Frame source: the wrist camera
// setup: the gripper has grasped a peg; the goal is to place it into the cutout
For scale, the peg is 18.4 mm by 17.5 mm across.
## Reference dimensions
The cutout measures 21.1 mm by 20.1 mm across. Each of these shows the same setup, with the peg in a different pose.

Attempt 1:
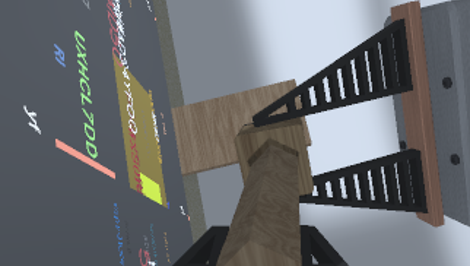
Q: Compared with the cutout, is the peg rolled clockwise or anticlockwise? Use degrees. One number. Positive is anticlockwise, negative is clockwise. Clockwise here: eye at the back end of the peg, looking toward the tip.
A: 0.0
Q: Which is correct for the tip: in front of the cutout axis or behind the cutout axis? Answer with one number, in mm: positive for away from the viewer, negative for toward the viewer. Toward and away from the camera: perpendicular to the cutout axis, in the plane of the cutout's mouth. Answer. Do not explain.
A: 0.0
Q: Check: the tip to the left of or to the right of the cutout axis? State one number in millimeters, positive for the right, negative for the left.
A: 0.8
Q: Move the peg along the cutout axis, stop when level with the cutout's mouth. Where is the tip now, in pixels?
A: (276, 165)

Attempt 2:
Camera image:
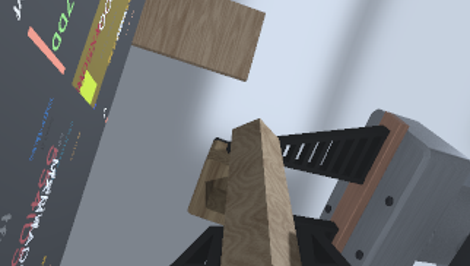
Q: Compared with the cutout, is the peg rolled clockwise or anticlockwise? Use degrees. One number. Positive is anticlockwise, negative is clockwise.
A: 7.6
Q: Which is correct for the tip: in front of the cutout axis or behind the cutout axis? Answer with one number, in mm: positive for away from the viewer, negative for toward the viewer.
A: -33.6
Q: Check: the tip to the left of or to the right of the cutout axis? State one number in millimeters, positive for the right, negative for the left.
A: 6.5
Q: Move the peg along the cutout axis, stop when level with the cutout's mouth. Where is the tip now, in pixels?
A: (255, 129)
